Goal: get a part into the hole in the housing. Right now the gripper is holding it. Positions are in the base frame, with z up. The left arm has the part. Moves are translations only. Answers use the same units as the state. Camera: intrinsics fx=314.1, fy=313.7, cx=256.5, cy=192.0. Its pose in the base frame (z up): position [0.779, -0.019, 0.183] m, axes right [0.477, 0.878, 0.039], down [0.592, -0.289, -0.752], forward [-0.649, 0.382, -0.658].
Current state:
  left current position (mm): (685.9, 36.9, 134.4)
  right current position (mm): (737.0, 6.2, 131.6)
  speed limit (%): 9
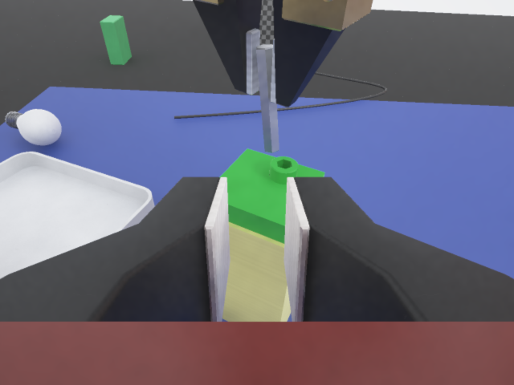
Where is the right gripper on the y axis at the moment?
6.2 mm
